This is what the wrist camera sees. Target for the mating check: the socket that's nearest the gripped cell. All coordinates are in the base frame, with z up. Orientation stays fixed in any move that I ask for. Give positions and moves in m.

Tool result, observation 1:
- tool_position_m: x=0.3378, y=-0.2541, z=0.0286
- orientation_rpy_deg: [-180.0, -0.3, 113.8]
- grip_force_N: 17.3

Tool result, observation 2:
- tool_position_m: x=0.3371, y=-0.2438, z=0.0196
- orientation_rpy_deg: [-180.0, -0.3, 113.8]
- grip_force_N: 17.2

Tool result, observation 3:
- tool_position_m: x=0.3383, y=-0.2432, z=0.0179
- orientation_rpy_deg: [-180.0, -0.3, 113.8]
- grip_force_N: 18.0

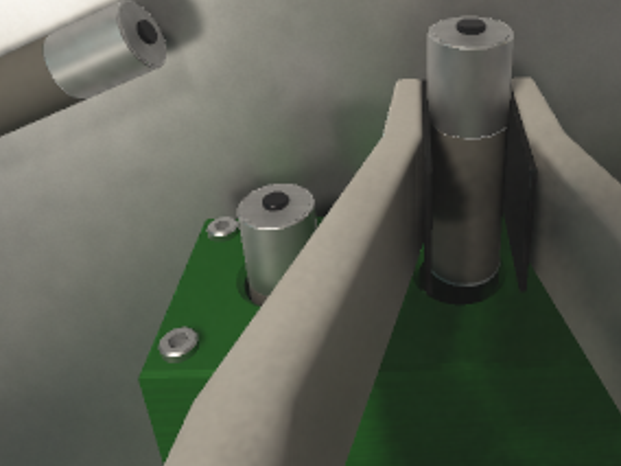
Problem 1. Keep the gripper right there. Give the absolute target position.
x=0.3383, y=-0.2432, z=0.0179

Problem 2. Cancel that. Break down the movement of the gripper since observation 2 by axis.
x=0.0012, y=0.0006, z=-0.0017
